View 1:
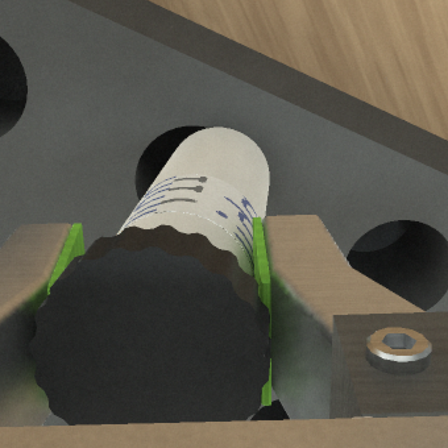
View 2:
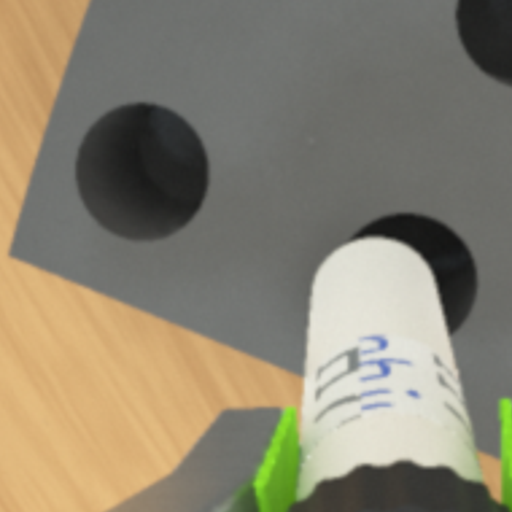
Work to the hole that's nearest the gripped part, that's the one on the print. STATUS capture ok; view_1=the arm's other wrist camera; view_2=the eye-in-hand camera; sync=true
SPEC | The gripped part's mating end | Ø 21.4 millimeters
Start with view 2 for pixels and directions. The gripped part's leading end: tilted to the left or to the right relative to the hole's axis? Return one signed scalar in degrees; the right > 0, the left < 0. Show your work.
Leading end at [374, 295]
50 mm back along its center line: [385, 435]
If it were straight, that would be at [344, 402]
The difference has a component of 46.8 px to the right
At about 7.93 px/mm, that's 46.8 / 7.93 = 5.9 mm
Its tail end leans asin(5.9 / 50) = 7° that way, so its leading end points to the left
Answer: -7
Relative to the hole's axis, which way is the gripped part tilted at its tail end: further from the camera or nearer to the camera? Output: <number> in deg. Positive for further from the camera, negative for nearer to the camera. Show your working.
If it were straight, the gripped part would be seen about 16° from end-on
It's seen about 21° from end-on
Its tail end leans 21 - 16 = 5° further from the camera, so its leading end points nearer to the camera
Answer: 5
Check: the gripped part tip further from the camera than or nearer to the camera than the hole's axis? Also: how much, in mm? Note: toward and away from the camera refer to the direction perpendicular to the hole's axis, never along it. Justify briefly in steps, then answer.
View 2: leading end at [374, 295], hole at [406, 282]
View 1: leading end at [219, 177], hole at [192, 182]
Let g be the gap along the axis, d the offset away from view 2's camera, and s the offset to the right in view 2
s ≈ -5.0 mm
In view 2 it looks 3.1 mm out along the axis: 0.26 g + 0.96 d + 0.06 s = 3.1
In view 1 it looks -1.5 mm out along the axis: 0.33 g - 0.93 d - 0.16 s = -1.5
Solving: g = 1.7 mm, d = 3.1 mm
Answer: further, 3.1 mm
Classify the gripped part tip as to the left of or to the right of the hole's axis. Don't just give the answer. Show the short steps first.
Leading end at [374, 295], hole at [406, 282]
Gap along the axis ≈ 1.7 mm
Pushed straight in, it lands at [374, 292]
Its miss has a component of 28.6 px to the left
Scale that way ≈ 5.73 px/mm
Offset = 28.6 / 5.73 = 5.0 mm
Answer: left
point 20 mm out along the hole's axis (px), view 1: [190, 216]
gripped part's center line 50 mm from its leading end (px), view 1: [189, 253]
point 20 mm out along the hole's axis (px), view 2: [400, 315]
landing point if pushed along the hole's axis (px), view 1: [218, 174]
